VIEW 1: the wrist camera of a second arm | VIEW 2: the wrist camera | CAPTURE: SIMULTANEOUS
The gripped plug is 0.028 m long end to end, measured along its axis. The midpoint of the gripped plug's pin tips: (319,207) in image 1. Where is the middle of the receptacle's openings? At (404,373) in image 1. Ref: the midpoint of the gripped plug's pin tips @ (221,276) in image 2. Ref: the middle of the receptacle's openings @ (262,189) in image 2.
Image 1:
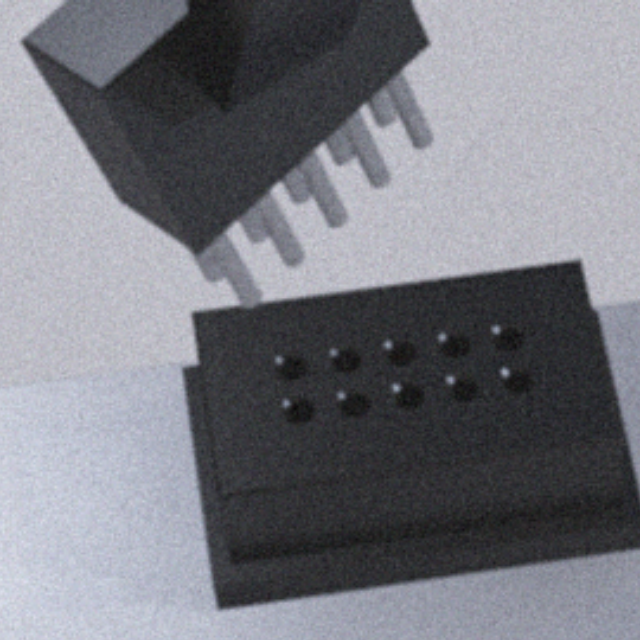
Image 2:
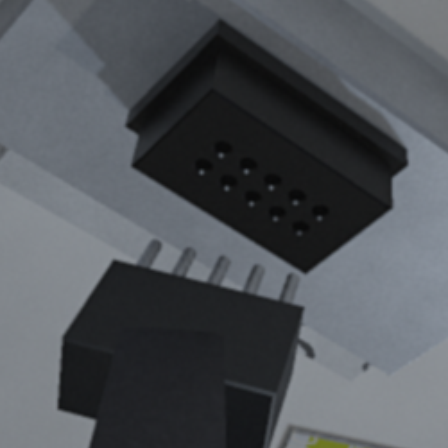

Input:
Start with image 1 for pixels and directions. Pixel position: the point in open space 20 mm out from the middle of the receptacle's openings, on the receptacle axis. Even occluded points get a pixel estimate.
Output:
(390,225)

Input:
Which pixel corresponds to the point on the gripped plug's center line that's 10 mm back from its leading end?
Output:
(274,121)

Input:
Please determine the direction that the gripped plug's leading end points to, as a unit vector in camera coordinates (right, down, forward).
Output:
[0.27, 0.48, 0.83]

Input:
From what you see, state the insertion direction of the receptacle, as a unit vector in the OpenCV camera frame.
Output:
[-0.02, 0.46, 0.89]

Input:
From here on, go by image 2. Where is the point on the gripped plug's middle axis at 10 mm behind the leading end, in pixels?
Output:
(202,317)

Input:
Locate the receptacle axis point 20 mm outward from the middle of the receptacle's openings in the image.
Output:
(251,284)

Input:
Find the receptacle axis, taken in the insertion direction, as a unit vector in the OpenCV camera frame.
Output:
[0.07, -0.60, 0.80]

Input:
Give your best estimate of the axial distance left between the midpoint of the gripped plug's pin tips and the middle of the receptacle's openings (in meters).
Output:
0.0225

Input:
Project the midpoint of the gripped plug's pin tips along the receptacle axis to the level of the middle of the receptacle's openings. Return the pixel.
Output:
(236,169)

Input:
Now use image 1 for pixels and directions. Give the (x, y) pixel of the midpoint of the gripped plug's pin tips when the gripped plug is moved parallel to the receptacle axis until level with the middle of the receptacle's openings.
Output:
(341,376)

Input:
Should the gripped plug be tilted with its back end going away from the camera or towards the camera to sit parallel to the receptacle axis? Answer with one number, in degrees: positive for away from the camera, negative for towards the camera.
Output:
-5

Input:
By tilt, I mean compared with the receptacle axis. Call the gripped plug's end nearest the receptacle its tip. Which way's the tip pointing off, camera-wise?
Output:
Toward the camera.

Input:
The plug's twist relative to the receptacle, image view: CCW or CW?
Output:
CCW

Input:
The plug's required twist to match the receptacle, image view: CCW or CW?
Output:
CW

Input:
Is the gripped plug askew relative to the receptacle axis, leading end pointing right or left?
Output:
Right

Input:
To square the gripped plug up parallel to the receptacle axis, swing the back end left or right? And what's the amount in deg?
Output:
16° right

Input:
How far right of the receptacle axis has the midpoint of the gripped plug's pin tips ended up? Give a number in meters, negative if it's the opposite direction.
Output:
-0.0058

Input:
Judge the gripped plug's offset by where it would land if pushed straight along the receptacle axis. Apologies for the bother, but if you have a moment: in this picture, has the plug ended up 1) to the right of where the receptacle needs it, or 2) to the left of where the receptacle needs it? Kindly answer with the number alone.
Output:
2
